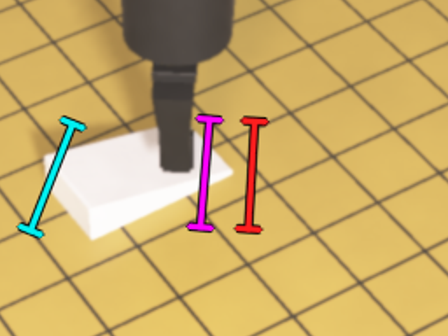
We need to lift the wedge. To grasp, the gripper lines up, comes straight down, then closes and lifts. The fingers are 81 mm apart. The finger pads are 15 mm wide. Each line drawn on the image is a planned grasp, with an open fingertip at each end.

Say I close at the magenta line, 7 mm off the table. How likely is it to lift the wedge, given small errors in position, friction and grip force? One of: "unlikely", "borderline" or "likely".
unlikely
